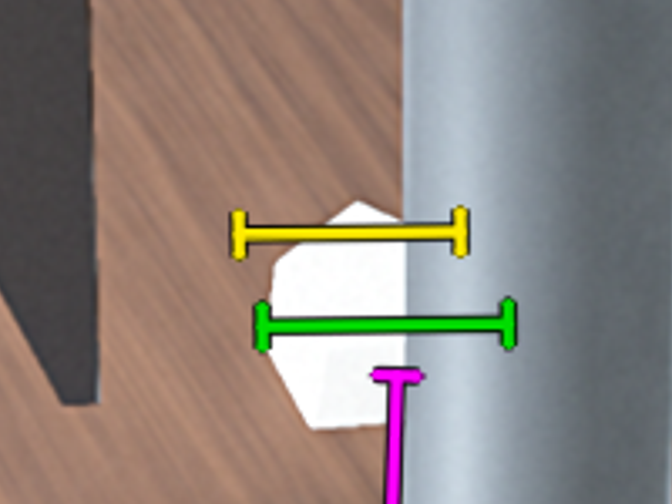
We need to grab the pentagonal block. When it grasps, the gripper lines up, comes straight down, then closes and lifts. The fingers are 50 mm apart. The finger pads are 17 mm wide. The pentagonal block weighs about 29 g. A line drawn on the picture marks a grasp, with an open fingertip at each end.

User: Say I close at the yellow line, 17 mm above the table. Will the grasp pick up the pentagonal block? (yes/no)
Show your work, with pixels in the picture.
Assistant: Open fingertips: (239, 234) and (460, 231)
Way in: clear.
The fingers overlap it by 16 mm from their tips.
They only catch its edge, so the first finger pushes it aside.
Answer: no
